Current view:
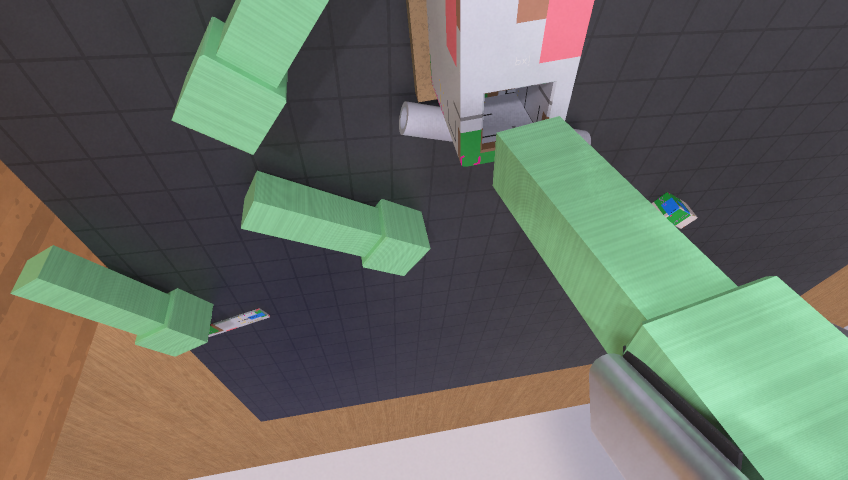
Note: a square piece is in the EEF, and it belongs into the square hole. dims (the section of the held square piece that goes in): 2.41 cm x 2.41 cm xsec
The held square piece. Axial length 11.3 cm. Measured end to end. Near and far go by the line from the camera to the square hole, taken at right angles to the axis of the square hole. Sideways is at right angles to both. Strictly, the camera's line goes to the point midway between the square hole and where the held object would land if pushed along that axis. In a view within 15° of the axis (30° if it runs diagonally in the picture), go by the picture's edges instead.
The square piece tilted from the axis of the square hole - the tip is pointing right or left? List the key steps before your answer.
Tip at (524, 152)
50 mm back along its center line: (606, 250)
If it were straight, that would be at (581, 261)
The difference has a component of 27.7 px right
At about 3.65 px/mm, that's 27.7 / 3.65 = 7.6 mm
Its tail end leans asin(7.6 / 50) = 9° that way, so its tip points left
=> Left
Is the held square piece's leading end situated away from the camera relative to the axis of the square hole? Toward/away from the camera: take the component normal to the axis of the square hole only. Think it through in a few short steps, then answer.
Tip at (524, 152), square hole at (516, 119)
Gap along the axis ≈ 12.0 mm
Pushed straight in, it lands at (514, 132)
Its miss has a component of 10.6 px away from the camera
Scale that way ≈ 1.95 px/mm
Offset = 10.6 / 1.95 = 5.4 mm
=> Yes
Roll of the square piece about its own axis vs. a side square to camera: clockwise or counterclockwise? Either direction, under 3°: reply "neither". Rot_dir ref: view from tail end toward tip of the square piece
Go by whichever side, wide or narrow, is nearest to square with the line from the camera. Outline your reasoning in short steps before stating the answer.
Across its tip, its midline runs from (494, 160) to (553, 144)
Square to the camera, that would run from (498, 174) to (551, 129)
So it's rolled about 35° clockwise
=> Clockwise
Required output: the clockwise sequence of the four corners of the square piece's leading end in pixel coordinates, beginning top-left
(496, 132), (559, 115), (548, 169), (492, 185)
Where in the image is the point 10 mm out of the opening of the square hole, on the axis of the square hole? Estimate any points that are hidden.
(525, 135)
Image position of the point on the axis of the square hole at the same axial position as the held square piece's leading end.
(526, 139)
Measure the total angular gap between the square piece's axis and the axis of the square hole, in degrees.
9°
